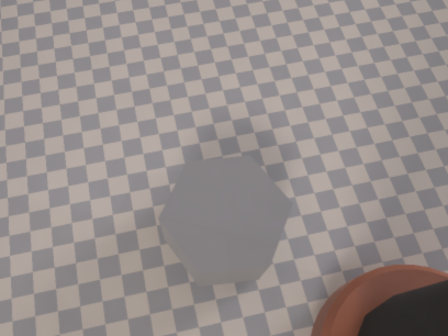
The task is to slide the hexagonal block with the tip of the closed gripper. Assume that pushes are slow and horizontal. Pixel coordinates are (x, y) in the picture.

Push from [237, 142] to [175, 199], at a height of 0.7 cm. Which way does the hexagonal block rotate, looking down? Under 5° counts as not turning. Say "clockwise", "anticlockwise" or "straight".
anticlockwise
